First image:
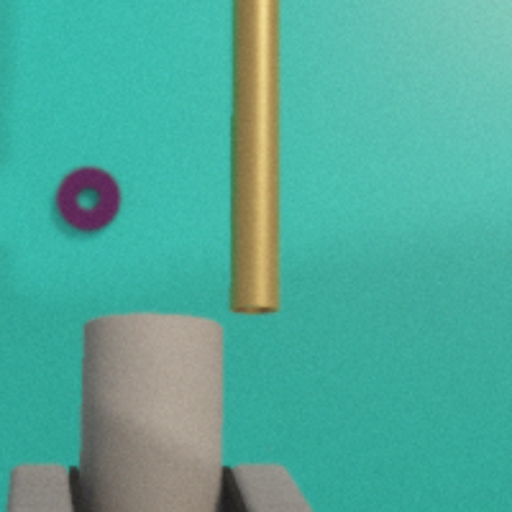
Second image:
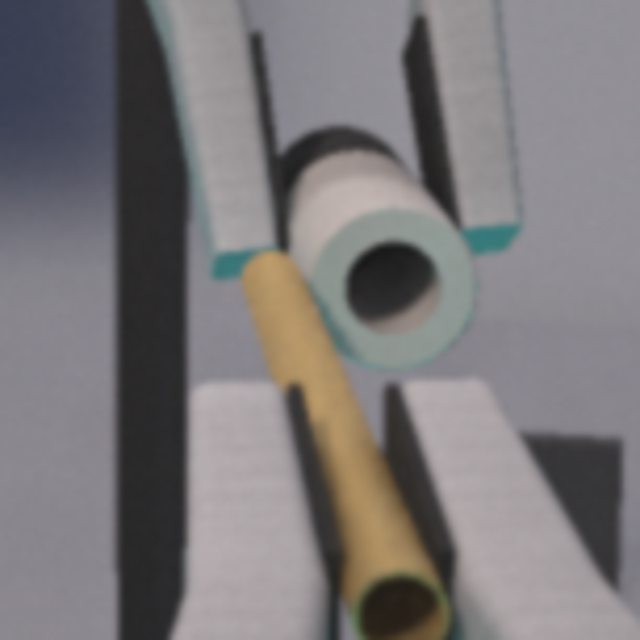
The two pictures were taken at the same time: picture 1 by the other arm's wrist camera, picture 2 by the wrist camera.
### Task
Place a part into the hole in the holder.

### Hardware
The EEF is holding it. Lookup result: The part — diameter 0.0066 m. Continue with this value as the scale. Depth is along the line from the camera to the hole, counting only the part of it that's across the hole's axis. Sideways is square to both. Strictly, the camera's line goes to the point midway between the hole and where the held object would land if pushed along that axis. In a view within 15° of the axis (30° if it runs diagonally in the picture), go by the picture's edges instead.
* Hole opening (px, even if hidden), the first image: (152, 324)
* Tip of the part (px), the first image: (254, 310)
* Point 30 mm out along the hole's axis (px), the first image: (156, 111)
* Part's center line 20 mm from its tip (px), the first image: (255, 164)
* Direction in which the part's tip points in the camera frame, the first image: [-0.04, 0.98, -0.18]
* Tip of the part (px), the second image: (271, 281)
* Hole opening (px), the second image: (393, 288)
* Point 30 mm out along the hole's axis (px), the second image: (439, 365)
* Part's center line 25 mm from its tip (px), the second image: (295, 343)
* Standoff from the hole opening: 2 mm
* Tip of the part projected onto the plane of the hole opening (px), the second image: (270, 276)
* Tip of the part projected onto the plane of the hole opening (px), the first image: (254, 326)
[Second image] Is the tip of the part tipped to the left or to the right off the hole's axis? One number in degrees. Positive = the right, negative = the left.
0
